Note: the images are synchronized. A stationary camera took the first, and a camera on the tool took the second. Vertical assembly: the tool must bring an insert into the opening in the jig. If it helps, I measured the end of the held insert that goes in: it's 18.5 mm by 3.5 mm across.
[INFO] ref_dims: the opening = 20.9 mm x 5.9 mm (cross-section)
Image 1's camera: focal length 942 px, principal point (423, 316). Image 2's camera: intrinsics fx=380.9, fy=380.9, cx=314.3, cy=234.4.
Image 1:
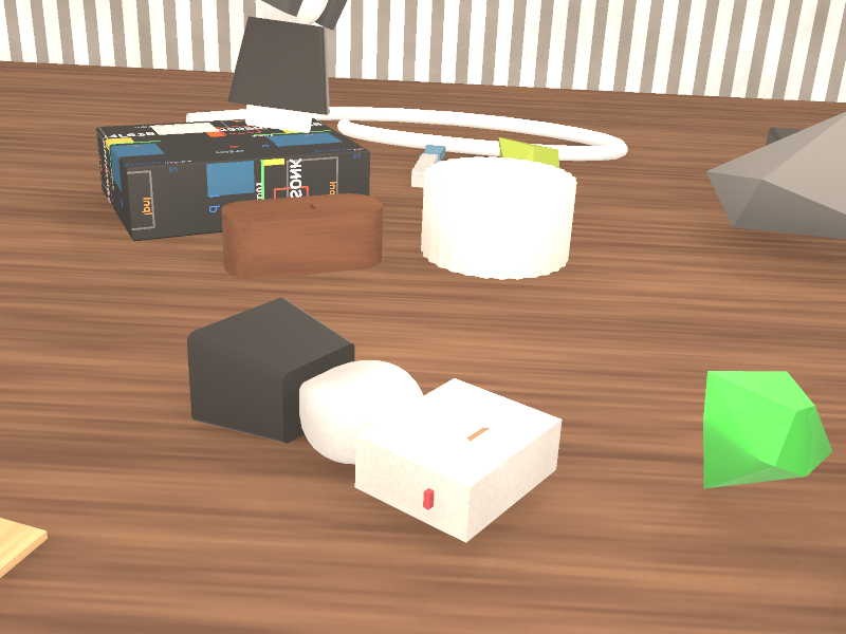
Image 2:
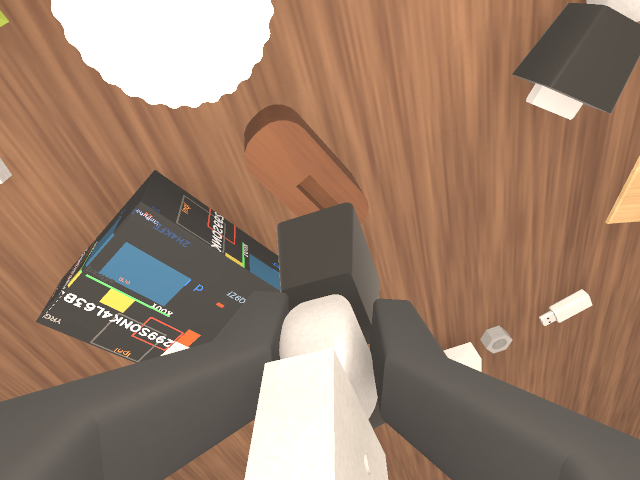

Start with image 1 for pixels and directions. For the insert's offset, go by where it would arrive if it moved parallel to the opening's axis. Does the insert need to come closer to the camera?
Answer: Yes.
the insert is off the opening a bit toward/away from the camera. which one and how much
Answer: away, 2.6 mm
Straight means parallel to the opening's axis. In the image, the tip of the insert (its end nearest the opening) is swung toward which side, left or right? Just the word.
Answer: left
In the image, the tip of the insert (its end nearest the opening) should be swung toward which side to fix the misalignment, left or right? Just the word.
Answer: right
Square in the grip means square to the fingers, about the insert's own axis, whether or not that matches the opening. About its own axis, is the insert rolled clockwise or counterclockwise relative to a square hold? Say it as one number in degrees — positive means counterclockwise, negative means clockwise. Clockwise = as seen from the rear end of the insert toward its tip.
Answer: 21
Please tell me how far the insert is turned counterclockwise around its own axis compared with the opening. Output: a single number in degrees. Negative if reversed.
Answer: -20
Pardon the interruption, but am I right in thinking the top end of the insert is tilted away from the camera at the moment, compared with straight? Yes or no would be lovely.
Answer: Yes
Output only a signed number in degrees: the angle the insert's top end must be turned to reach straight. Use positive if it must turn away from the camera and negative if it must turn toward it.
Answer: -9
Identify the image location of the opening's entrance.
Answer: (279, 208)
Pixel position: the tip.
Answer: (278, 128)
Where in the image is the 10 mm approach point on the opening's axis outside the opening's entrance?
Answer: (279, 175)
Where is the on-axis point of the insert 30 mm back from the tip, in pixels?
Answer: (288, 21)
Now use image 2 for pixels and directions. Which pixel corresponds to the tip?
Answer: (330, 243)
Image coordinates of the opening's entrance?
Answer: (323, 201)
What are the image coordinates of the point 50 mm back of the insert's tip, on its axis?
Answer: (330, 402)
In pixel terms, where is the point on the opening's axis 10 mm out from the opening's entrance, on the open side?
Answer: (329, 216)
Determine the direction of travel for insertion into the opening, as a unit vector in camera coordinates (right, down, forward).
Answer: [-0.16, -0.54, 0.82]
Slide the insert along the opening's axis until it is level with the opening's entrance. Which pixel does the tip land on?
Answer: (316, 204)
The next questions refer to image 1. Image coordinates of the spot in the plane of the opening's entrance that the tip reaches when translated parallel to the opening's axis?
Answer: (279, 205)
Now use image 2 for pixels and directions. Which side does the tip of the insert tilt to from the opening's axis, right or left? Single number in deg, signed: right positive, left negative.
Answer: 10
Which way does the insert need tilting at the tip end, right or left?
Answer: Left
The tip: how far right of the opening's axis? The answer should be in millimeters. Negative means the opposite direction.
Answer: -2.6
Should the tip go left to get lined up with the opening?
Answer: no
